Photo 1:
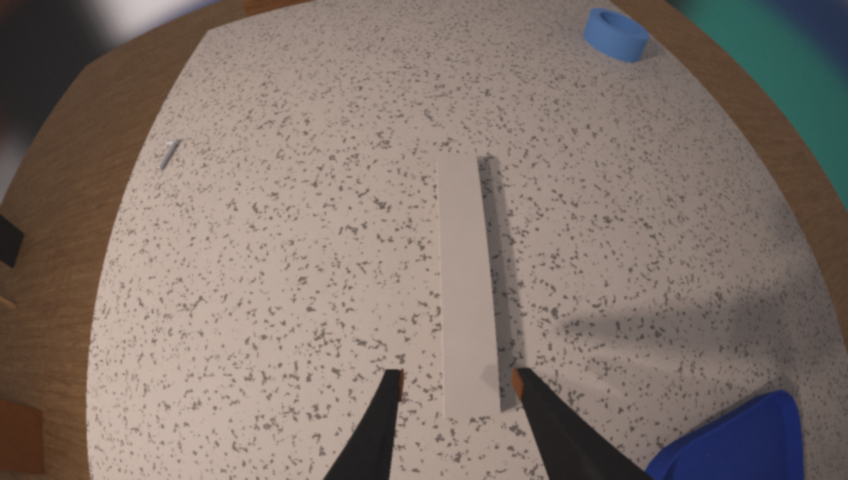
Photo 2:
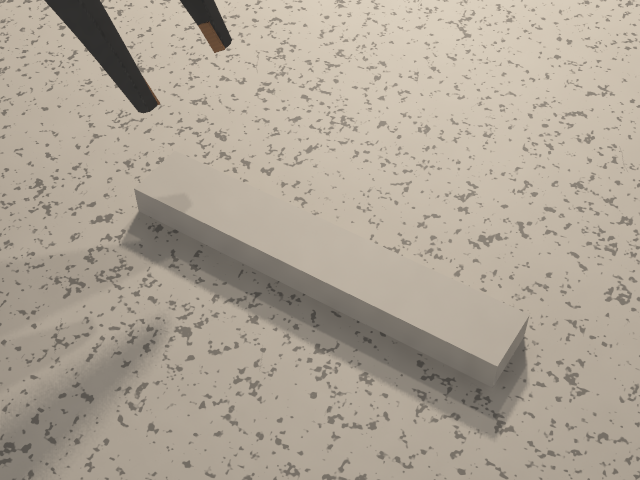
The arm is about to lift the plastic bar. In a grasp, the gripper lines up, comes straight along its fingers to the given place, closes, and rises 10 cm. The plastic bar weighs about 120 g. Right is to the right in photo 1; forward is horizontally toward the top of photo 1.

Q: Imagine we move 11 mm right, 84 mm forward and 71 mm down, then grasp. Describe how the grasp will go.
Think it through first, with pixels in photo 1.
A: Open fingertips: [426, 271] and [493, 271]
Their height above the table: 9 mm
Way in: clear.
The fingers overlap it by 13 mm from their tips.
Width at the pads: 34 mm
Once gripped, the pads press on it head-on.
Weight: about 120 g
Center of mass: [463, 267]
The pads can hold that.
Answer: It's held firmly, and lifts cleanly.
